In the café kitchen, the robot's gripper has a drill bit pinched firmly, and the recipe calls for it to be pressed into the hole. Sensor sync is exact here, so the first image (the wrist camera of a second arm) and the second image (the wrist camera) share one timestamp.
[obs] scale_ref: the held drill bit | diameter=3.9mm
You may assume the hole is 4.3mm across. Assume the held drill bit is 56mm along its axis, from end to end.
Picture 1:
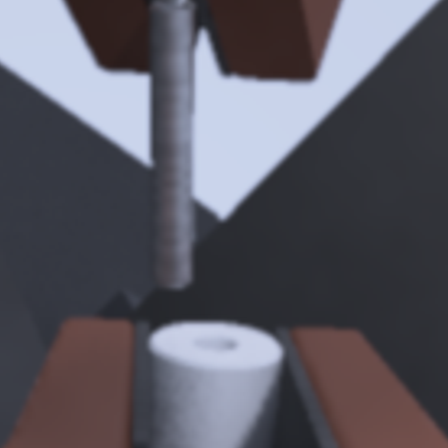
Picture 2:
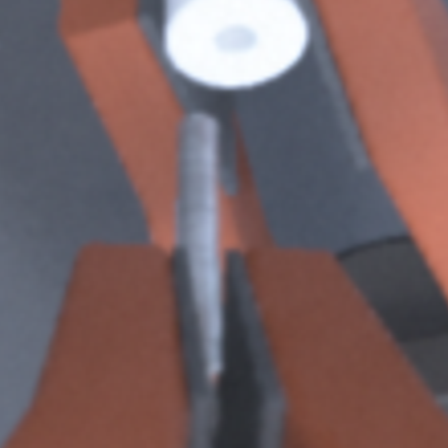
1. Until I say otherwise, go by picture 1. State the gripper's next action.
Swing the drill bit's back end 3° to the right and 8° further from the camera, pivoting on its leading end. Move the drill bit 4.6 mm to the right and 2.8 mm further from the camera. Then push it straight in.
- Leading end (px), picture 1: [171, 281]
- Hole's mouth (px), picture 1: [214, 342]
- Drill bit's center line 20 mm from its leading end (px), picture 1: [172, 66]
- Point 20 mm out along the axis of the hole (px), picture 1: [229, 138]
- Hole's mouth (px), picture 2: [235, 41]
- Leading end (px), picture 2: [196, 122]
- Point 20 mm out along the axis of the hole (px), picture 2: [242, 210]
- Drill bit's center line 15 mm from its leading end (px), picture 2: [197, 263]
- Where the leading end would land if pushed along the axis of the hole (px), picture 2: [195, 70]
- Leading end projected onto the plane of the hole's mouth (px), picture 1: [167, 349]

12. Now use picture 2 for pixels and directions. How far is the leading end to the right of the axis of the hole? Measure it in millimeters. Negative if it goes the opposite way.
-3.9

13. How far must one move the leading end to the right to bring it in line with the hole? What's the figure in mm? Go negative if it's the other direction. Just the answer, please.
3.9
